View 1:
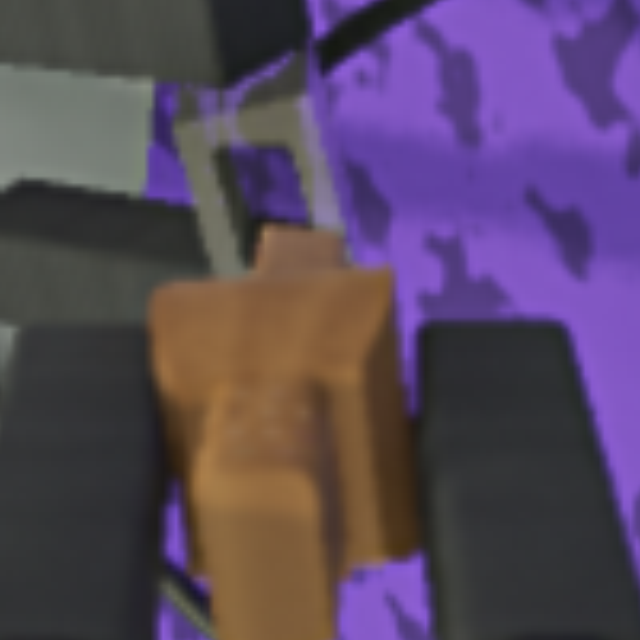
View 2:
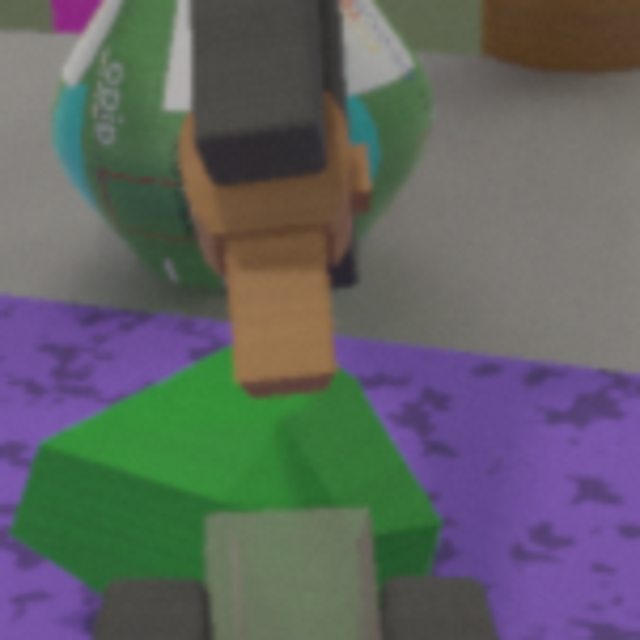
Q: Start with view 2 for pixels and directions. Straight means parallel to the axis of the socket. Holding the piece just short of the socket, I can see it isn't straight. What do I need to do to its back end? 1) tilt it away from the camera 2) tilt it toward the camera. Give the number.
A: 1
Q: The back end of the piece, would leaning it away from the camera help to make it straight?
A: Yes
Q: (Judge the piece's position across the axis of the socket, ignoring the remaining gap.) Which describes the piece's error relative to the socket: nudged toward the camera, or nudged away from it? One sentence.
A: It's nudged away from the camera.
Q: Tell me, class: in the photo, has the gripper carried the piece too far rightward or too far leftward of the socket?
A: It has carried it too far rightward.
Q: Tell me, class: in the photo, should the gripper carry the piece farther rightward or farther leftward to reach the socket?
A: It should carry it farther leftward.
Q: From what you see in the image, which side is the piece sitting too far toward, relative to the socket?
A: The right
